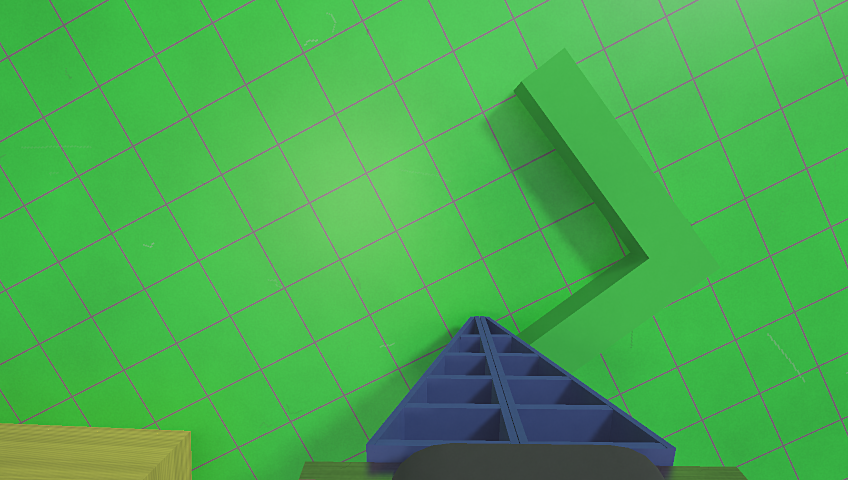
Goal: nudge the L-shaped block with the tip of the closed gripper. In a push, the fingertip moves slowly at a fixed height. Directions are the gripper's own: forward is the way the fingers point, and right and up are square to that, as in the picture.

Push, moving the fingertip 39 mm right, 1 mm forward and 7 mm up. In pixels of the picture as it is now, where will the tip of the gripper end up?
(581, 314)

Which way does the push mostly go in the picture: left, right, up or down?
right

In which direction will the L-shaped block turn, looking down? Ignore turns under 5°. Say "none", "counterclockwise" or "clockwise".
counterclockwise

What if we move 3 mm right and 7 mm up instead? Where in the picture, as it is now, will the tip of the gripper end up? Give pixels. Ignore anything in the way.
(486, 315)

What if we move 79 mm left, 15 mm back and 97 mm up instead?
(230, 58)
